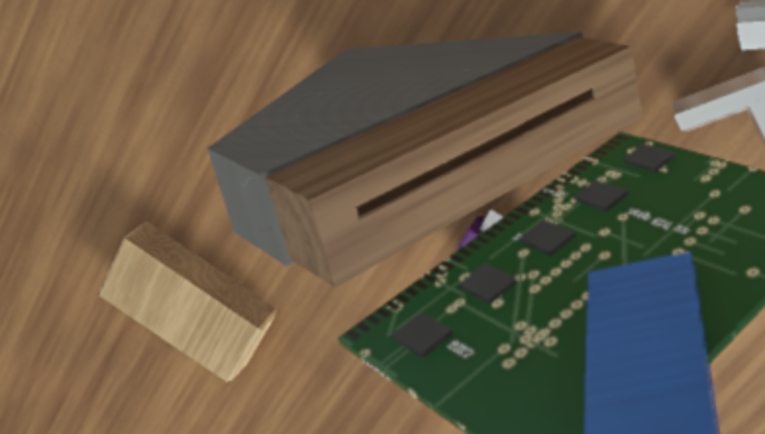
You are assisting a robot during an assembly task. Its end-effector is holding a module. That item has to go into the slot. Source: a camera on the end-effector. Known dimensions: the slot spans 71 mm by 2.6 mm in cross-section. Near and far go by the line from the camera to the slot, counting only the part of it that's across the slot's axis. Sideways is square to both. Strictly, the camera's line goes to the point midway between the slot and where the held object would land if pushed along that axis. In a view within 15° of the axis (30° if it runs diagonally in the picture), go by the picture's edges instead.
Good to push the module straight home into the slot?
No. Roll the module 7° clockwise, as seen from its rear end. Shift the module 14.8 mm toward the top of the picture and 23.6 mm further from the camera. Then guide it straight in.
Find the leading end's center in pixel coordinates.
(496, 225)
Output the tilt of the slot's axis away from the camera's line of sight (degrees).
39°
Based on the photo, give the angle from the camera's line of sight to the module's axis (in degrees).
41°
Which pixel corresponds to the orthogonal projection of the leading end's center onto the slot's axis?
(602, 184)
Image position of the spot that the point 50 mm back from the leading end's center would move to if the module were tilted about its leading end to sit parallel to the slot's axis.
(694, 310)
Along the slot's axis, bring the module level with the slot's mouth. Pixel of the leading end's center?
(385, 177)
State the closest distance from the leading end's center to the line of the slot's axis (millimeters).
27.8 mm
